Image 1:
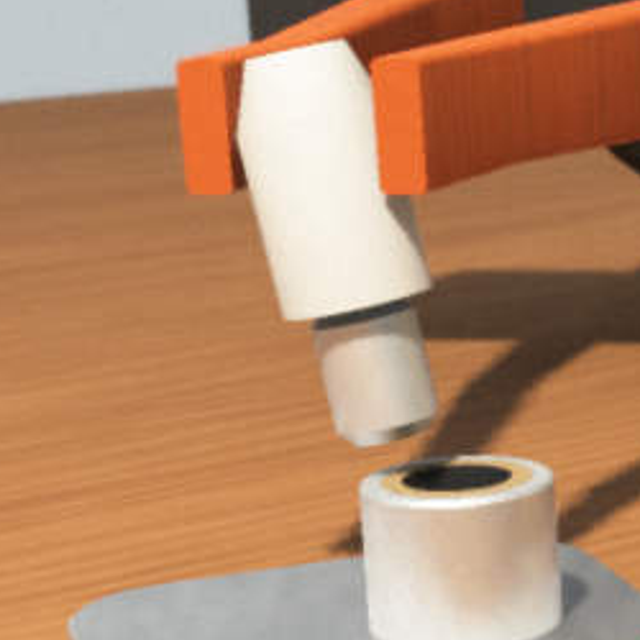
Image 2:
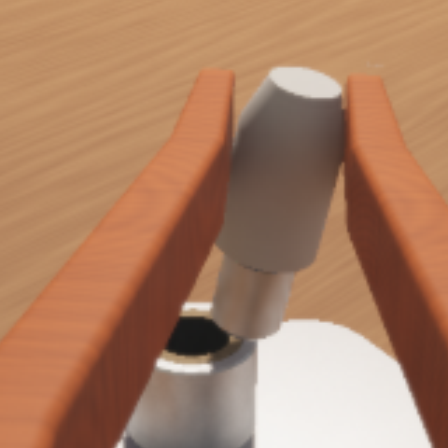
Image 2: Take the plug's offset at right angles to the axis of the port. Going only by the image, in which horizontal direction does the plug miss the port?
Rightward
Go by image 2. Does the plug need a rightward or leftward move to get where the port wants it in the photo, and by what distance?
Leftward, 7 mm
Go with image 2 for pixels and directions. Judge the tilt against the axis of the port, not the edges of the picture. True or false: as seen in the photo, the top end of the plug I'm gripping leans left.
False
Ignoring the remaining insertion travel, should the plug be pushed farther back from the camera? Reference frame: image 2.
Yes.
